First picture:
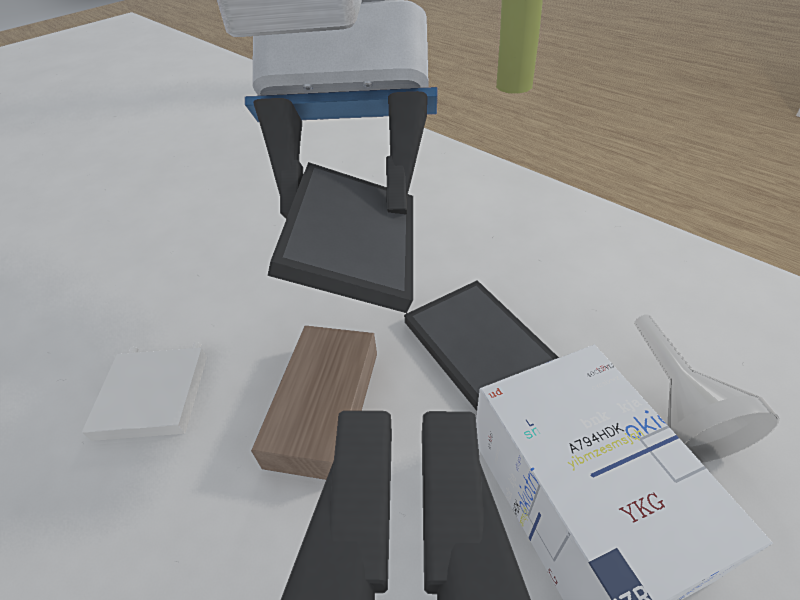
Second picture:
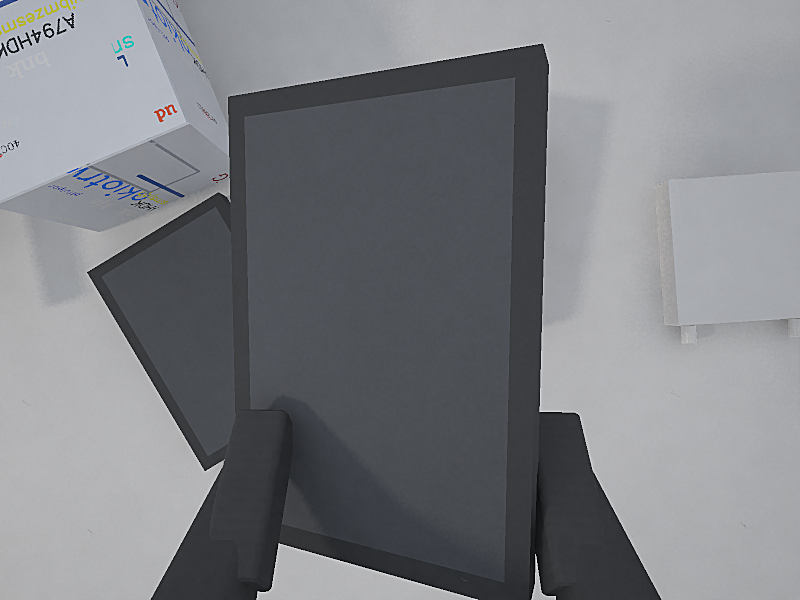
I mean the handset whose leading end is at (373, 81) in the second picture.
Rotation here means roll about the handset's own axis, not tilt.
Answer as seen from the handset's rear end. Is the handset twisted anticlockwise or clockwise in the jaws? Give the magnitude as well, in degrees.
Anticlockwise, 22°
